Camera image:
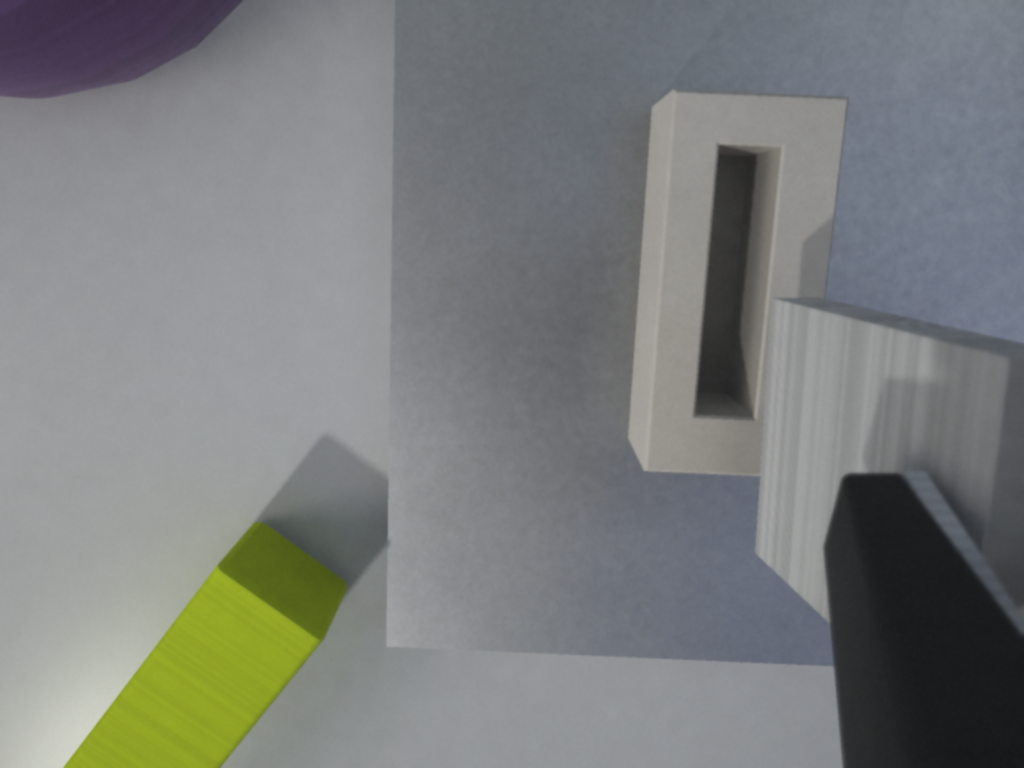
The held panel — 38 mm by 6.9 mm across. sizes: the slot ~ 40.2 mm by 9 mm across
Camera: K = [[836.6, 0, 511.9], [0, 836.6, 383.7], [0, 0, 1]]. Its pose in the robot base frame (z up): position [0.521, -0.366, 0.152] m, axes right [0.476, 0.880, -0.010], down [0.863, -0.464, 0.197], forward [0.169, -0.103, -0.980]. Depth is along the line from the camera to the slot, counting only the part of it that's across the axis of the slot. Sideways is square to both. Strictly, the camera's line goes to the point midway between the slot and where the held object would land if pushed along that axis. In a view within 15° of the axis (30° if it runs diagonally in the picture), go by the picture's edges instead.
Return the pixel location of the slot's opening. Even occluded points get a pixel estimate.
[737, 285]
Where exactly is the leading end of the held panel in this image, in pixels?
[785, 428]
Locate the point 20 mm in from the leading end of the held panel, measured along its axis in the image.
[861, 472]
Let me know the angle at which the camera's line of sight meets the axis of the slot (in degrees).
15
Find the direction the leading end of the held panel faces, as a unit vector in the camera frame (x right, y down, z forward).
[-0.15, -0.21, 0.97]
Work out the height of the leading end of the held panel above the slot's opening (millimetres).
7.2
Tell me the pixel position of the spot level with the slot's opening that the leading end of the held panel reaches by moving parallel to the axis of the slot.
[770, 416]
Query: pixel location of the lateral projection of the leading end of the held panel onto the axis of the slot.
[750, 289]
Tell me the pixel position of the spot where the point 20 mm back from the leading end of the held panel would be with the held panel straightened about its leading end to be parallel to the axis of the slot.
[836, 469]
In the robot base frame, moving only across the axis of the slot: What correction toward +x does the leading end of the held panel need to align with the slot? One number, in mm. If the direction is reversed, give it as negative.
-20.6
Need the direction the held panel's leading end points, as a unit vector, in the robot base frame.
[-0.09, -0.13, -0.99]
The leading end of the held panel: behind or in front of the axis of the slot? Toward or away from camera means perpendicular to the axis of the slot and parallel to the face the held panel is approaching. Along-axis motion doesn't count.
behind
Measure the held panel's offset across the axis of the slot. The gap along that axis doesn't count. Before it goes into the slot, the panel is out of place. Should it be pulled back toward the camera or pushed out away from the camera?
Pulled back
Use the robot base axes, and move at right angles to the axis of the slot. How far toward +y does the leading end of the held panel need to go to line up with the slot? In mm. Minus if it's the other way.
4.2
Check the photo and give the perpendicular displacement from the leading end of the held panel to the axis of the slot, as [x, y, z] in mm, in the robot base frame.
[-20.6, 4.2, 0.0]
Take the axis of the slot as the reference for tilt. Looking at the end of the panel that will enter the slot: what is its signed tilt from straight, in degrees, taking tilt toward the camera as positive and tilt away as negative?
9°
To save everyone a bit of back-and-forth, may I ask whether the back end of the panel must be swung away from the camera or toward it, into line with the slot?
Toward
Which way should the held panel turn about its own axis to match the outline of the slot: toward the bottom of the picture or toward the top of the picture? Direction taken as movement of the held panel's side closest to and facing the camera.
up
